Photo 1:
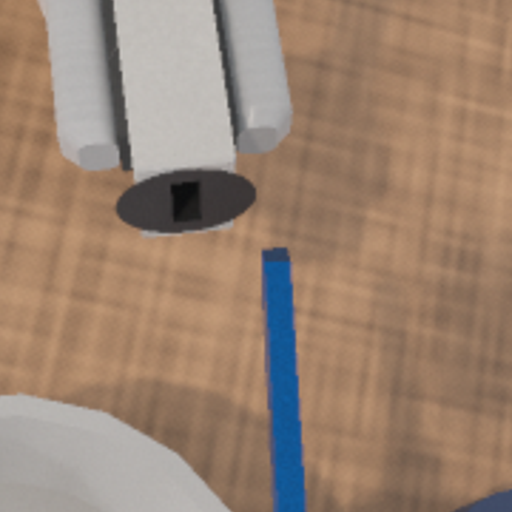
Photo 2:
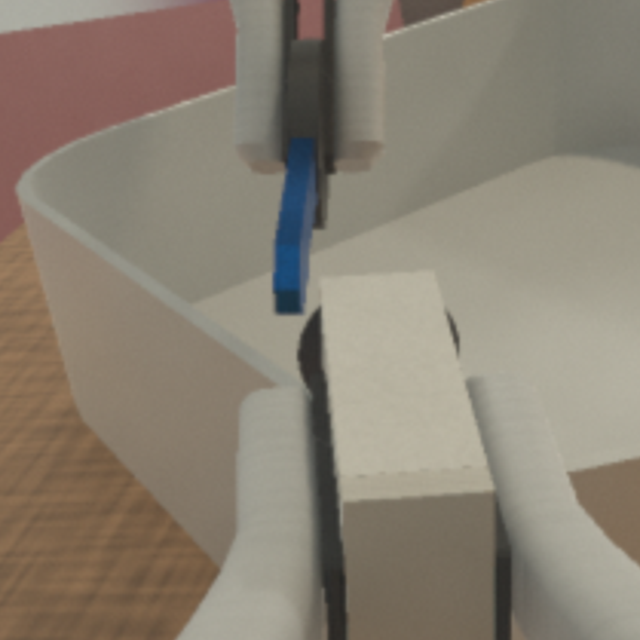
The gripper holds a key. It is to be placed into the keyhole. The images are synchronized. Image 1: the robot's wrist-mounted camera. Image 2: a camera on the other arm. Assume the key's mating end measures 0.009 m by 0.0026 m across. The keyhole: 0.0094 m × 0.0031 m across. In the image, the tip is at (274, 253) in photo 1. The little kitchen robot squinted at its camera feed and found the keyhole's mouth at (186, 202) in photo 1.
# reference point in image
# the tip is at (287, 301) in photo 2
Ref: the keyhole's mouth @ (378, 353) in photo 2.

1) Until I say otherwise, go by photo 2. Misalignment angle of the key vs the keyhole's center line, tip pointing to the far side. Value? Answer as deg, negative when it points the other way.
2
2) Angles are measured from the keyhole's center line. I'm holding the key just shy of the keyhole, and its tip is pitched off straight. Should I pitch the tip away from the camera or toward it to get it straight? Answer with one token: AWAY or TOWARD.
TOWARD
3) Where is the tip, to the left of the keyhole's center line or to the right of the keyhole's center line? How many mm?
8 mm left
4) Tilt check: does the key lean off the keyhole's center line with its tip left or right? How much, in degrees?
6° left
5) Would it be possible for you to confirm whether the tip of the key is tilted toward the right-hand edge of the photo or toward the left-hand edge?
It is tilted toward the left-hand edge.
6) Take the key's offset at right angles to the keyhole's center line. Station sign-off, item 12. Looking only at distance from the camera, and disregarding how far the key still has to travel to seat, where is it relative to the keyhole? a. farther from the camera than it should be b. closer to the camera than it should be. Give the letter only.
b
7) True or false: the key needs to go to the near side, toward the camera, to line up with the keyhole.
False
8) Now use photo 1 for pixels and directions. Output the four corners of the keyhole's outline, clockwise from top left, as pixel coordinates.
(170, 183), (200, 180), (201, 219), (173, 222)
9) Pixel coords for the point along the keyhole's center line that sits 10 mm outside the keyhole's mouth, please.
(198, 289)
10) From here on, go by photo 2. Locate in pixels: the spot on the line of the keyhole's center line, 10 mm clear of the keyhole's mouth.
(369, 299)
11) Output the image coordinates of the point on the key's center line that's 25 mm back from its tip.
(302, 185)
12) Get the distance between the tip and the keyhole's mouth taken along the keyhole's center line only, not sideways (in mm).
8
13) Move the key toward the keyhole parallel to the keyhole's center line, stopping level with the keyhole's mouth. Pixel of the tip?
(289, 343)
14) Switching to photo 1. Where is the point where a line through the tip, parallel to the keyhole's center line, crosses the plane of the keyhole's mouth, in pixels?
(263, 186)
